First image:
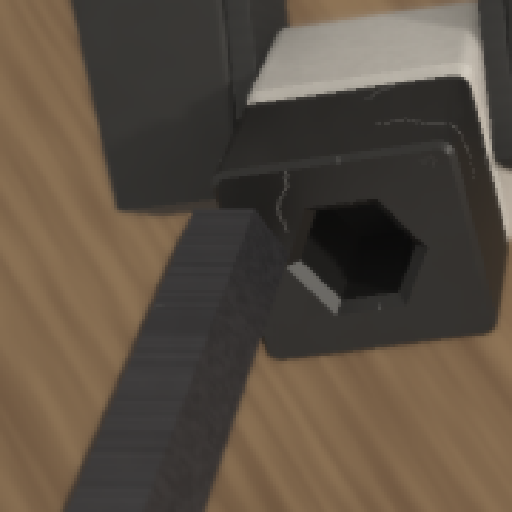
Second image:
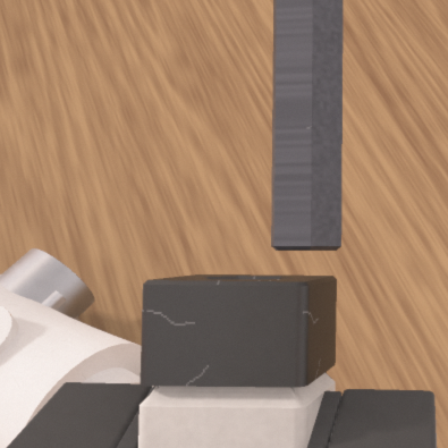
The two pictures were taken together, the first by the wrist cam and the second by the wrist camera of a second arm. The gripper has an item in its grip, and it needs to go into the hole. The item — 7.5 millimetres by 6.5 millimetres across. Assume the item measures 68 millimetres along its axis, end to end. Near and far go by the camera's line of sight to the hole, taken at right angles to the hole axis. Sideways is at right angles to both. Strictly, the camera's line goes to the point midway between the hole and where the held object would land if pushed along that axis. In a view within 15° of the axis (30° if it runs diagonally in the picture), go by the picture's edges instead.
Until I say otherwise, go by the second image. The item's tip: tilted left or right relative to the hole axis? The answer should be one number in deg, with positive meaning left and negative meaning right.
-0.6

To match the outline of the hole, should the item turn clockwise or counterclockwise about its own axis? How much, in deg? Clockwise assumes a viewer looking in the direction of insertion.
counterclockwise, 9.7°

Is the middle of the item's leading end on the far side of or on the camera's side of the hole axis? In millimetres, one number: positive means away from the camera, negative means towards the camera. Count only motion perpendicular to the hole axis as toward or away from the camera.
-5

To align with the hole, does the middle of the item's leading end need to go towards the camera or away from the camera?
away

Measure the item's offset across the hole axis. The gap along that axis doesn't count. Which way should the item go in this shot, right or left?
It should go left.

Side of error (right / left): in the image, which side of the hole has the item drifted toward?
Right
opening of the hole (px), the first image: (356, 257)
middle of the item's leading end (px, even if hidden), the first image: (231, 249)
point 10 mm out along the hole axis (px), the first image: (331, 342)
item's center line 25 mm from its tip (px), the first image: (139, 493)
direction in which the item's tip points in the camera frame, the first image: [0.01, -0.51, 0.86]
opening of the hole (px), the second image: (247, 277)
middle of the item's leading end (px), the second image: (306, 250)
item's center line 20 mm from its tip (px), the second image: (307, 53)
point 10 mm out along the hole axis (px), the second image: (249, 182)
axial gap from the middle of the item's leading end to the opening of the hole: 3 mm
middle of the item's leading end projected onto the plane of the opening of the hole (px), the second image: (305, 279)
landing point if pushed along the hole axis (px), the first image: (240, 226)
